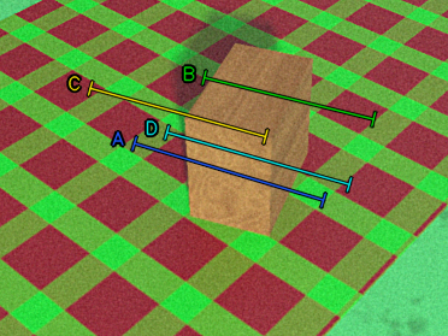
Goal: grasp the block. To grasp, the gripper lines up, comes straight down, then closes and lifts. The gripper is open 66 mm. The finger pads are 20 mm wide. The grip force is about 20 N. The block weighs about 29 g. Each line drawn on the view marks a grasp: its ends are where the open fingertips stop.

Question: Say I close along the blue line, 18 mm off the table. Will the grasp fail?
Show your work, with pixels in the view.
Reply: Open fingertips: (134, 143) and (323, 200)
Way in: clear.
The fingers overlap it by 23 mm from their tips.
Width at the pads: 26 mm
Once gripped, the pads press on it head-on.
Weight: about 29 g
Center of mass: (251, 137), 17 mm horizontally from the middle of where it's gripped
The pads can hold that.
Answer: No.
